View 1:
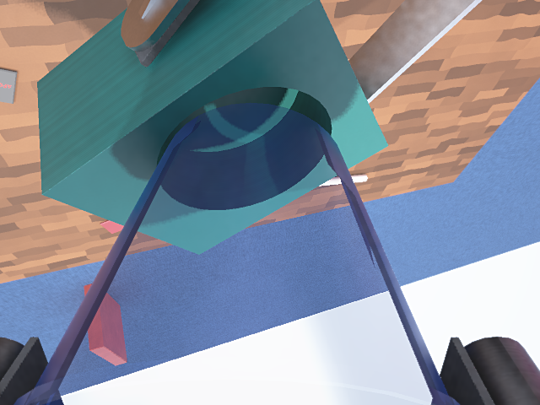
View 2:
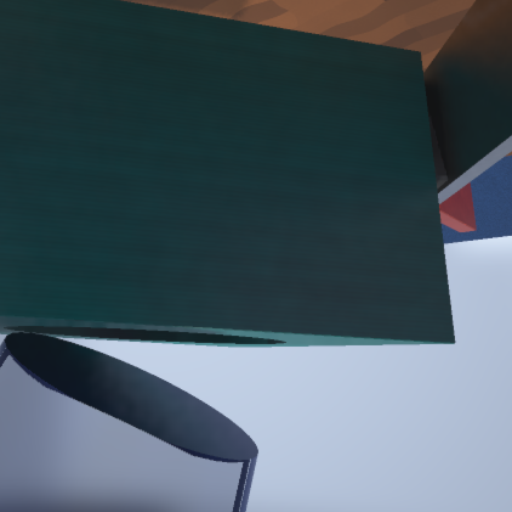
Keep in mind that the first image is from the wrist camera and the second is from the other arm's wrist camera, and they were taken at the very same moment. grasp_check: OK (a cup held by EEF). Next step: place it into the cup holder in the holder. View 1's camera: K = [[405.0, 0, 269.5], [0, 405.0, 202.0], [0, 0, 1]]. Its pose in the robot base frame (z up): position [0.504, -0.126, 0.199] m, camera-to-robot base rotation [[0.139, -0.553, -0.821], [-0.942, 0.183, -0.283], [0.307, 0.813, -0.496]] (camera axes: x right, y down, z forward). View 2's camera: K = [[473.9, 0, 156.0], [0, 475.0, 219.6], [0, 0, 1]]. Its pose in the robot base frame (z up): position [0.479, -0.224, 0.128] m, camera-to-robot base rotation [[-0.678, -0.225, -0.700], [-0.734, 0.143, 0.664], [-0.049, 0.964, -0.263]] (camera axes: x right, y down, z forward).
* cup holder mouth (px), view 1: (248, 158)
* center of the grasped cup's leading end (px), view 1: (254, 180)
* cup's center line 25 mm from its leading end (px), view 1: (251, 251)
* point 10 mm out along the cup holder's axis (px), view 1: (258, 184)
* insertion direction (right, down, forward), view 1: [-0.31, -0.81, 0.50]
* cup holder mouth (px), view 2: (145, 336)
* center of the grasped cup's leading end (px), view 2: (131, 387)
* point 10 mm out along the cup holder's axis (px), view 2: (142, 390)
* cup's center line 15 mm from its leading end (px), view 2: (99, 464)
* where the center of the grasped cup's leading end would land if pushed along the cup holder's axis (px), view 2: (134, 335)
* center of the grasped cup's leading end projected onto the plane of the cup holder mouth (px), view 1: (244, 155)
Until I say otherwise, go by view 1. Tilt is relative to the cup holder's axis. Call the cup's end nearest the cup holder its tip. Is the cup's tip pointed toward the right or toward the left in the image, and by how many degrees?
Toward the right, 16°
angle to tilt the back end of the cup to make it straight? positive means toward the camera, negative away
-15°
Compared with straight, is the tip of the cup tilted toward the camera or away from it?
The tip is tilted 15° away from the camera.
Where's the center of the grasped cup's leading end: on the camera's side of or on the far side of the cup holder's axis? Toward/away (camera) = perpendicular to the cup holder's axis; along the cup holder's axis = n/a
camera's side
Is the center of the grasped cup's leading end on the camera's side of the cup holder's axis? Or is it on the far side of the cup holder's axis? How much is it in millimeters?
2.1 mm to the camera's side
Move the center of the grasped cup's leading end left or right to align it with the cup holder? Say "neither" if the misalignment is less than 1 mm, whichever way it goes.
neither
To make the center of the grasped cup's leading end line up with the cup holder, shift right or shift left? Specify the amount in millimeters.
0.6 mm right
